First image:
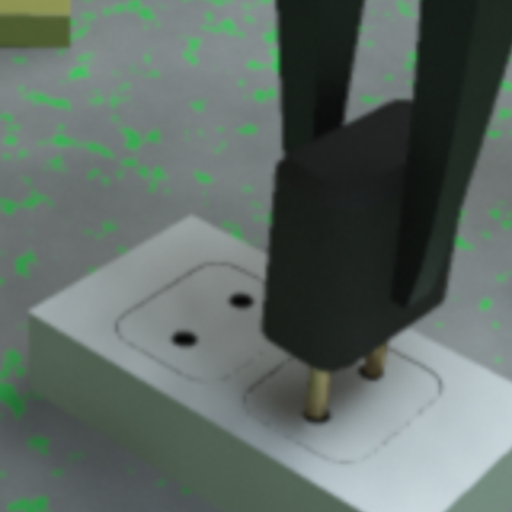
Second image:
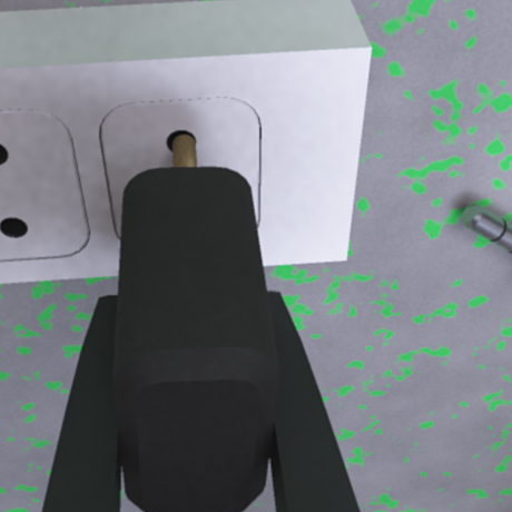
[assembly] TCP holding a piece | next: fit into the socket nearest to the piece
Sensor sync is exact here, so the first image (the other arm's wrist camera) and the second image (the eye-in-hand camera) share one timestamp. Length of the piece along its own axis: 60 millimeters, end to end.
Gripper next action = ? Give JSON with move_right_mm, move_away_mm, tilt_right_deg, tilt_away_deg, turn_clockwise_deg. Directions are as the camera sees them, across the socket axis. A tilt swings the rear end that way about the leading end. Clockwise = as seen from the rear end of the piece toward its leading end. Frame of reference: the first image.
{"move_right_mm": -0.1, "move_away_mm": -0.1, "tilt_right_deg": 0, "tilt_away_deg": 0, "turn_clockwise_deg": -3}
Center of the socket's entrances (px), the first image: [344, 392]
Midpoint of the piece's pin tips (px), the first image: [344, 392]
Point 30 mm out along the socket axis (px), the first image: [360, 275]
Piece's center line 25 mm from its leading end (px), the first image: [357, 295]
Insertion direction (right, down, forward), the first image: [-0.09, 0.80, 0.59]
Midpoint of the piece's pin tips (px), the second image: [184, 181]
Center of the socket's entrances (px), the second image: [184, 181]
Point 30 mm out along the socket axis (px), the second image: [189, 293]
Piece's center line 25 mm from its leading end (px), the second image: [188, 272]
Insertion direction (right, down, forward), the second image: [-0.07, -0.65, 0.76]
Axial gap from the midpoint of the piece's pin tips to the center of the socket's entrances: 0.2 mm
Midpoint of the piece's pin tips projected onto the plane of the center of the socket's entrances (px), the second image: [184, 180]
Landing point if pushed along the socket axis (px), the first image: [344, 392]

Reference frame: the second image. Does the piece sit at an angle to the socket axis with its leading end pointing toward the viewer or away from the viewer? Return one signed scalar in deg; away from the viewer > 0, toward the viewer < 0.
0
